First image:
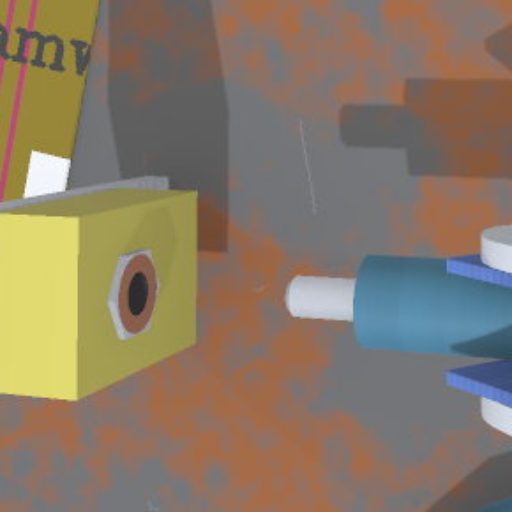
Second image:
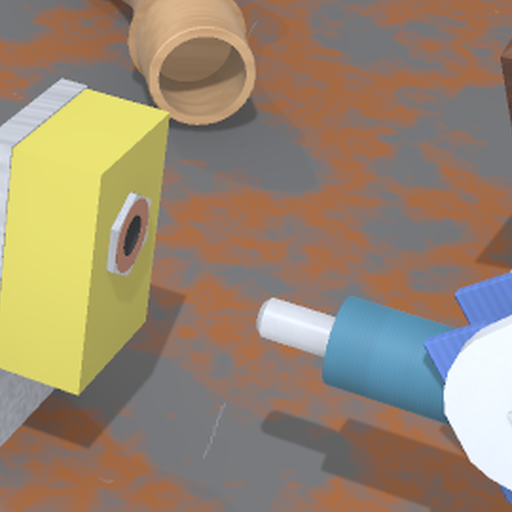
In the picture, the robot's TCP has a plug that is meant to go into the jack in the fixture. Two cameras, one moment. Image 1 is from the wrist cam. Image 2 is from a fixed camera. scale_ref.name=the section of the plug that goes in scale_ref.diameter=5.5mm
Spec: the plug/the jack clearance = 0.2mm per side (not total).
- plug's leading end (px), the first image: (290, 295)
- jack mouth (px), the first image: (137, 293)
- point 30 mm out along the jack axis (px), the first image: (346, 308)
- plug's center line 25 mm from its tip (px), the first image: (470, 308)
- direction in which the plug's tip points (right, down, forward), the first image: [-0.95, 0.00, 0.31]
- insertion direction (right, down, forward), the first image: [-0.95, 0.00, 0.31]
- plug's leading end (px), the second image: (261, 315)
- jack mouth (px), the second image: (132, 235)
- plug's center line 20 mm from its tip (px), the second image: (403, 360)
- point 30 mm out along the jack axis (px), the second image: (338, 299)
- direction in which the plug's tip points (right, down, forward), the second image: [-0.89, -0.24, 0.39]
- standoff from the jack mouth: 20.0 mm
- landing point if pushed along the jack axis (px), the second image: (128, 272)
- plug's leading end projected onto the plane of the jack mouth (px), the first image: (158, 286)
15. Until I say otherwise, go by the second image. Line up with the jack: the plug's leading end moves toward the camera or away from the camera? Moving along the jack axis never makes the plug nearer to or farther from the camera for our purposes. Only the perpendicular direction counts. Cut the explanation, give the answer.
toward
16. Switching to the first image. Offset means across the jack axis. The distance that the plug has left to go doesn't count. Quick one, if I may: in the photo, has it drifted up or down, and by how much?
Up, 1.1 mm
